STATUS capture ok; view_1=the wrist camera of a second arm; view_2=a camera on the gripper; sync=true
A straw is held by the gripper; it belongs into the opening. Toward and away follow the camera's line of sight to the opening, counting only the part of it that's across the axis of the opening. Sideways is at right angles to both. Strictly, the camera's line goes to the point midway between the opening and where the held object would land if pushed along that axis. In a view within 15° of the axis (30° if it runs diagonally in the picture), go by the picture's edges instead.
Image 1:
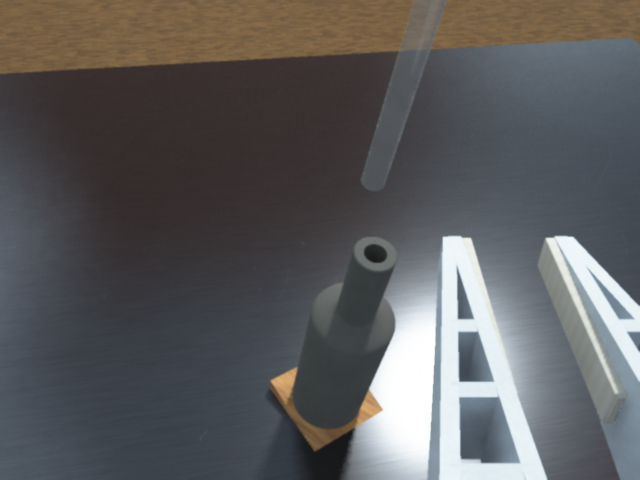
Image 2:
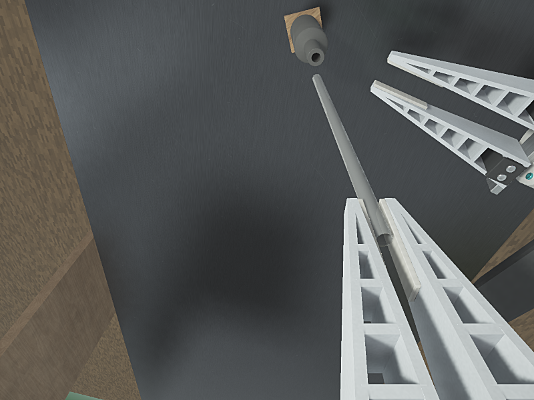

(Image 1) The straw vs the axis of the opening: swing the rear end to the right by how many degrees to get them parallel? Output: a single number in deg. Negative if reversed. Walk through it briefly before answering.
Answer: Leading end at (372, 182)
30 mm back along its center line: (401, 90)
If it were straight, that would be at (400, 89)
The difference has a component of 2.1 px to the right
At about 4.5 px/mm, that's 2.1 / 4.5 = 0.5 mm
Its rear end leans asin(0.5 / 30) = 1° that way, so its leading end points to the left
=> -1
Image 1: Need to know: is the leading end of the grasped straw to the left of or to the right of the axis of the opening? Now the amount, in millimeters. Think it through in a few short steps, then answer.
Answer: Leading end at (372, 182), opening at (375, 253)
Gap along the axis ≈ 29.7 mm
Pushed straight in, it lands at (352, 251)
Its miss has a component of 22.6 px to the left
Scale that way ≈ 3.38 px/mm
Offset = 22.6 / 3.38 = 6.7 mm
=> Left, 6.7 mm
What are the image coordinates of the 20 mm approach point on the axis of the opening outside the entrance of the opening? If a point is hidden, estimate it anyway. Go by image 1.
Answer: (390, 209)
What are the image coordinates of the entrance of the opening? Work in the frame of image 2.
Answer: (316, 57)
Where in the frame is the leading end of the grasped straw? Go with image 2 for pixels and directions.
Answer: (316, 78)
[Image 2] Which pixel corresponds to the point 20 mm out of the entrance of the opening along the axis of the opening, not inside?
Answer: (319, 65)
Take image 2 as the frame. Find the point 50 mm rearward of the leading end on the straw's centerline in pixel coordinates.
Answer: (327, 104)
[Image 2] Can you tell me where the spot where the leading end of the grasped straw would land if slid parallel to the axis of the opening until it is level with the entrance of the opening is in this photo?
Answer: (312, 66)
